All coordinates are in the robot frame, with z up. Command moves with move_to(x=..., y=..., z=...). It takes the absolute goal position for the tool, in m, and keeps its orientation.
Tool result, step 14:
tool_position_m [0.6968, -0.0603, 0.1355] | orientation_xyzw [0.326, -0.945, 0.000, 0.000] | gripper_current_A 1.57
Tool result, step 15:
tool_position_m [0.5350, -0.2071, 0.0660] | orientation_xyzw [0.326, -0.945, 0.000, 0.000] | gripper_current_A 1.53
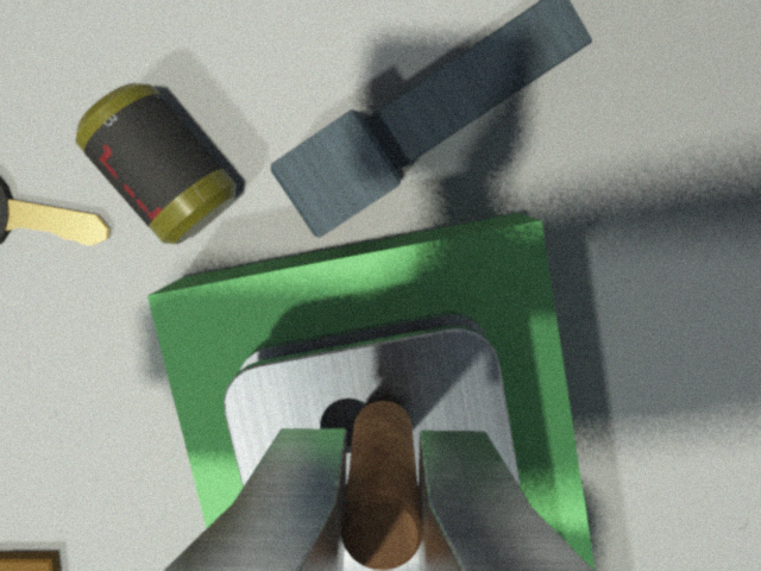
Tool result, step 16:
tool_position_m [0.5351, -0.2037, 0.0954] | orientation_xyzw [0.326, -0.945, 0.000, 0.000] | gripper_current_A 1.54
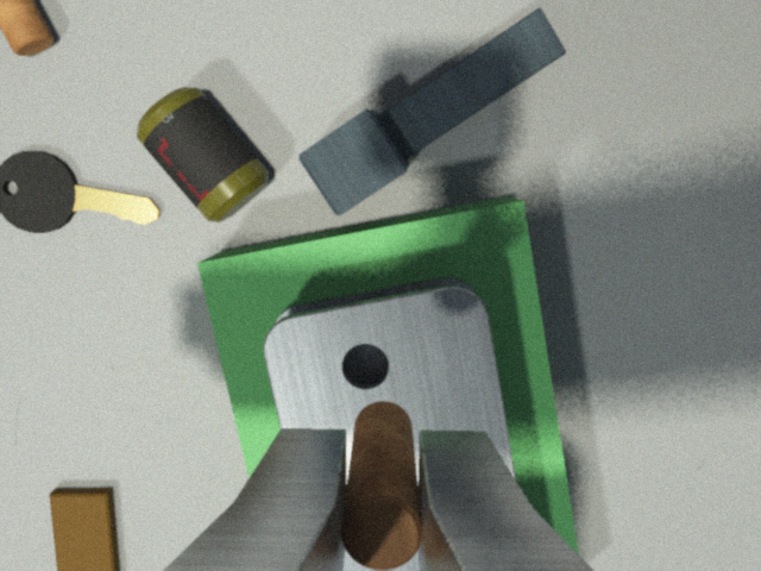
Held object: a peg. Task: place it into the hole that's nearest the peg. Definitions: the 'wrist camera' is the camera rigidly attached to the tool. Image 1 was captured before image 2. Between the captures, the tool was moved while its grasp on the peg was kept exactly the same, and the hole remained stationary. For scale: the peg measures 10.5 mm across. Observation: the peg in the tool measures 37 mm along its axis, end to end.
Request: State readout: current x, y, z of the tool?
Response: [0.5351, -0.2037, 0.0954]
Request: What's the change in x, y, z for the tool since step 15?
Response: [0.0001, 0.0034, 0.0294]
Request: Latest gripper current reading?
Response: 1.54 A
